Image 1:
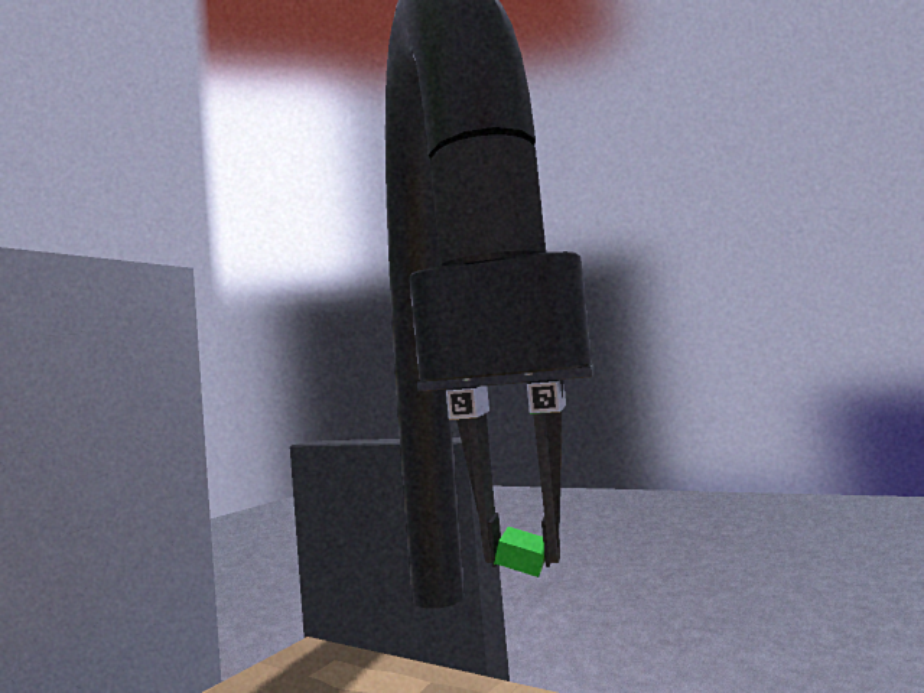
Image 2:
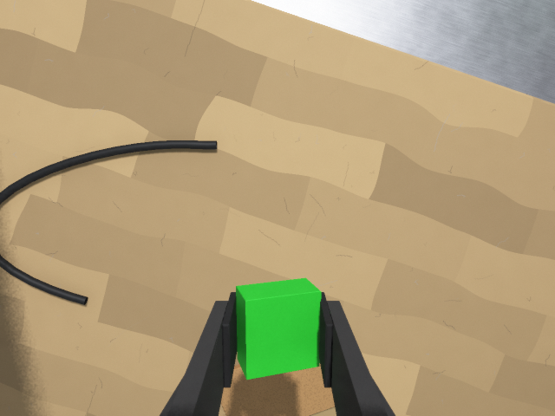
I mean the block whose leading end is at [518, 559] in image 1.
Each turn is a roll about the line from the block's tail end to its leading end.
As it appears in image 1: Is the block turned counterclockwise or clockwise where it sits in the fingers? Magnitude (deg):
18° clockwise
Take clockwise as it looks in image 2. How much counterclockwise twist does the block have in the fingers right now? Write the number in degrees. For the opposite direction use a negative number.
+18
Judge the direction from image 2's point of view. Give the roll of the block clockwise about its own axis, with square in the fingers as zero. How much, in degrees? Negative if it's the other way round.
-18
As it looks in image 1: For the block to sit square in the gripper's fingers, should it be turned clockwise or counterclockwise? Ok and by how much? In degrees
18° counterclockwise
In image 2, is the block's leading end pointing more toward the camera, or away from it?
Away
